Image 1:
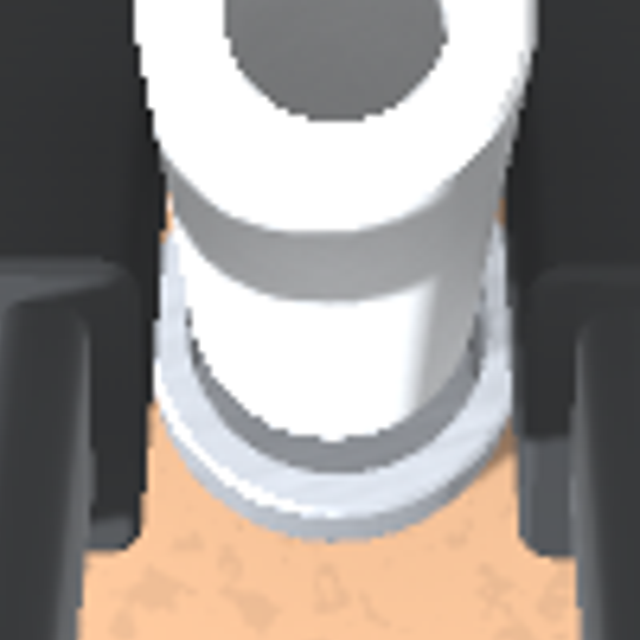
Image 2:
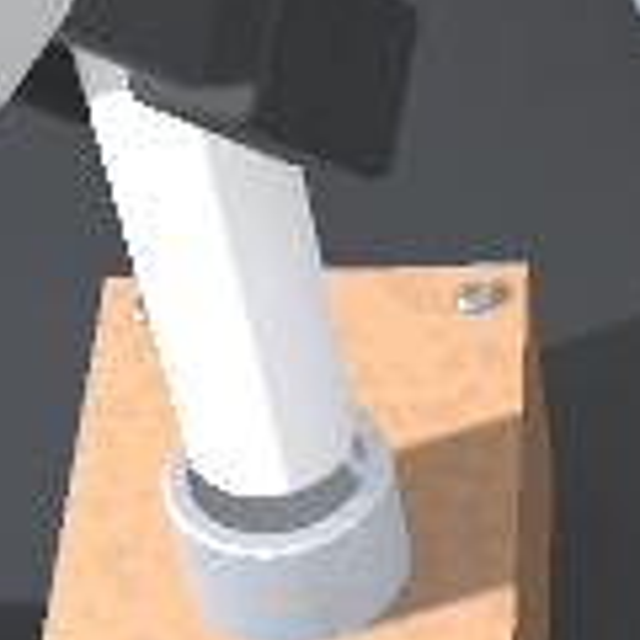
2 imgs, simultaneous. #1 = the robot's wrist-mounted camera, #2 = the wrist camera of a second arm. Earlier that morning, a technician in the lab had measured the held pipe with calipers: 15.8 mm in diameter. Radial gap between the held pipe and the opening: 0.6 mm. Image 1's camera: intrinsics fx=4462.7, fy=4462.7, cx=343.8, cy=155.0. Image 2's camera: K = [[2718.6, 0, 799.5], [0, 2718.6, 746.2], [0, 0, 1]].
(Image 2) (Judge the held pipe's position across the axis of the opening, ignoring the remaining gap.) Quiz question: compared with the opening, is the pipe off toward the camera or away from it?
Away from it
